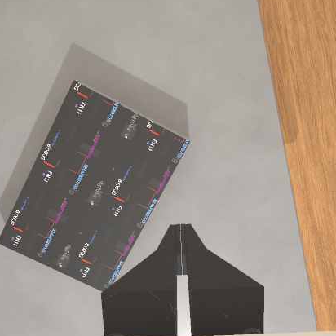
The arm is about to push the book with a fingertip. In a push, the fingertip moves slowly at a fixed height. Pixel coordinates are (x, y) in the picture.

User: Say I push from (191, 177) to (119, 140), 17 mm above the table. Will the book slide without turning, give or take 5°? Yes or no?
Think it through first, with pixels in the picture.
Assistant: In the picture, it goes mostly left.
The center of mass is at (94, 190).
The push's line passes above the center of mass.
Pushing left, above the center of mass, turns it counterclockwise.
Answer: No
